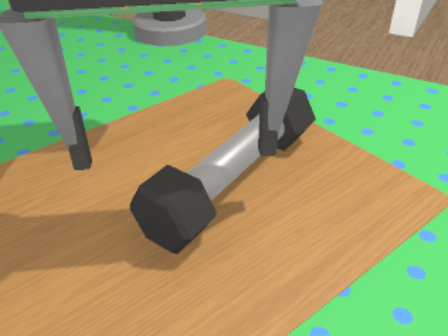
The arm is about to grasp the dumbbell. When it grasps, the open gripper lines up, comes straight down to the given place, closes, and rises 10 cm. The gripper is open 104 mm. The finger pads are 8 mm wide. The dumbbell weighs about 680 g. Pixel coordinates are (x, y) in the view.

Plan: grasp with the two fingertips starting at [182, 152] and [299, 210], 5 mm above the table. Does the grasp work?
Yes.
